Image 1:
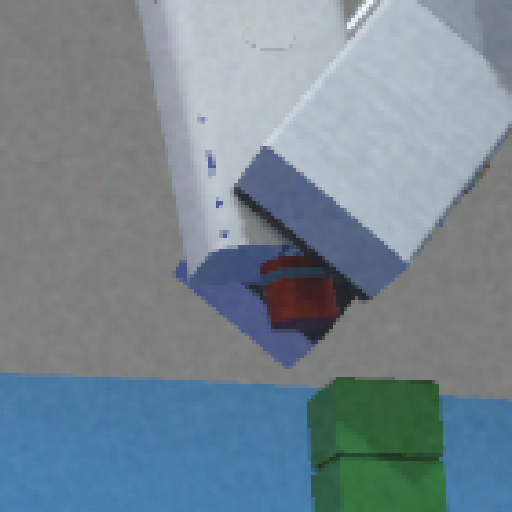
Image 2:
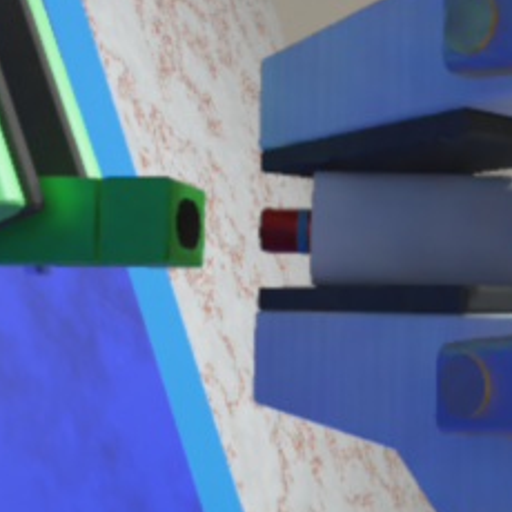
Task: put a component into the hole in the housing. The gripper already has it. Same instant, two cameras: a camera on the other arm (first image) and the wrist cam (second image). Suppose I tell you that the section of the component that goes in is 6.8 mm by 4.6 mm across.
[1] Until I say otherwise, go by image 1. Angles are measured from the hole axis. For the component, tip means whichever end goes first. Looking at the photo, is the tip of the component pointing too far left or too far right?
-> It's pointing too far right.
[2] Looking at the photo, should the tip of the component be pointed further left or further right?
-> It should be pointed further left.
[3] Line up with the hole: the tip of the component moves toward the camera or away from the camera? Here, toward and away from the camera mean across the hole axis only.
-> Away
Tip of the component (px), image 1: (304, 324)
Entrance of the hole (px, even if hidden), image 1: (371, 388)
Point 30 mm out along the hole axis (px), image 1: (343, 96)
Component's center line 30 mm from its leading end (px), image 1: (247, 39)
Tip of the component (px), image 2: (264, 230)
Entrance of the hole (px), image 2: (188, 224)
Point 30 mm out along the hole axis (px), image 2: (499, 224)
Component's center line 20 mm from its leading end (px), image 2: (459, 235)
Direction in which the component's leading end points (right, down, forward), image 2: [-0.99, -0.03, 0.13]
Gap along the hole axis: 6.0 mm
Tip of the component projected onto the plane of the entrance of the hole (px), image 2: (209, 230)
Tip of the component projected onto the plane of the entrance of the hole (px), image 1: (309, 386)
